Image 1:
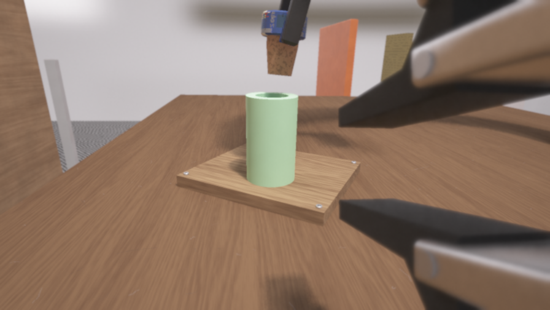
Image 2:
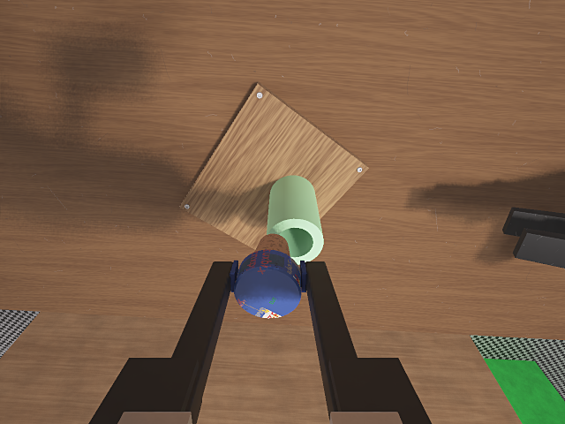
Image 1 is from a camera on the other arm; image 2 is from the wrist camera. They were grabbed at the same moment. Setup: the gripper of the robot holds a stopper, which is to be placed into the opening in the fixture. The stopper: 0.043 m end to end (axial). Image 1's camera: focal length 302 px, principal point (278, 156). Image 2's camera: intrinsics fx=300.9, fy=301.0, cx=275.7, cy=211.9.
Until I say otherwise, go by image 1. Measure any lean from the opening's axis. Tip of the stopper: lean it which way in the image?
Right
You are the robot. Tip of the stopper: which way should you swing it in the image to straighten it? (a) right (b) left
a
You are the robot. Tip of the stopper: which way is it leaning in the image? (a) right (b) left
b
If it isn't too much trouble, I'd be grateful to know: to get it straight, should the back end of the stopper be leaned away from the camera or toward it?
Toward
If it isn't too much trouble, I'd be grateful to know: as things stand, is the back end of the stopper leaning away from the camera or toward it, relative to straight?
Away
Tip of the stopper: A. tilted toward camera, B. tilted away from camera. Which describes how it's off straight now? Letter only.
A
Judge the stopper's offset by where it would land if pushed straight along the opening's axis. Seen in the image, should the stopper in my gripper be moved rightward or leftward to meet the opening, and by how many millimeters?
Leftward, 5.5 mm
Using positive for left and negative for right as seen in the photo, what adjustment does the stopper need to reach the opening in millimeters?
+5.5 mm
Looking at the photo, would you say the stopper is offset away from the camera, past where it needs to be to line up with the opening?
Yes
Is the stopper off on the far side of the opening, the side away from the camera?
Yes
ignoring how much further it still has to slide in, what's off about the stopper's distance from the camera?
it's too far
